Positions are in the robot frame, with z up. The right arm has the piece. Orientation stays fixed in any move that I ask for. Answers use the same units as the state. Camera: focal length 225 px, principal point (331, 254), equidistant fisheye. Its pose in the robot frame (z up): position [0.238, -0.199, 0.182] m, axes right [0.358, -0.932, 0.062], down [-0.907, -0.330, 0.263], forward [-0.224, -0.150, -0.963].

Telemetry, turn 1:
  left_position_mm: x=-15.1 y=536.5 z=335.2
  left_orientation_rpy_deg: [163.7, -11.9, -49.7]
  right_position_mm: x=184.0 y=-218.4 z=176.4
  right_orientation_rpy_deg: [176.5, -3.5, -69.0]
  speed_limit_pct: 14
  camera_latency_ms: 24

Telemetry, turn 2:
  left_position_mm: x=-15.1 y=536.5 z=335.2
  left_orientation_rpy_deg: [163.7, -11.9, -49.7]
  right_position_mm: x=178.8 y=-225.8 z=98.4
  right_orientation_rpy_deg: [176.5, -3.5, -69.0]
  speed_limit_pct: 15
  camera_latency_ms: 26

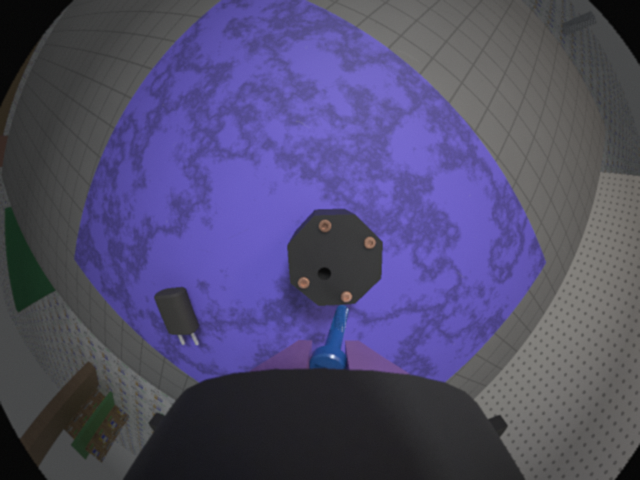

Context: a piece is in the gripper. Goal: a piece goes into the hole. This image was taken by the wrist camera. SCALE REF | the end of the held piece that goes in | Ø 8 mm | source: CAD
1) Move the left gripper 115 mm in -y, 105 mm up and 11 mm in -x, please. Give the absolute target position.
x=-26.1 y=421.5 z=440.2

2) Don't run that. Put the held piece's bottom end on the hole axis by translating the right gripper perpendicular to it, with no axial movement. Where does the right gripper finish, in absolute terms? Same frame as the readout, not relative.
x=194.4 y=-208.7 z=98.4

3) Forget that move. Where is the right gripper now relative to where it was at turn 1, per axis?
x=-5.2 y=-7.4 z=-78.0
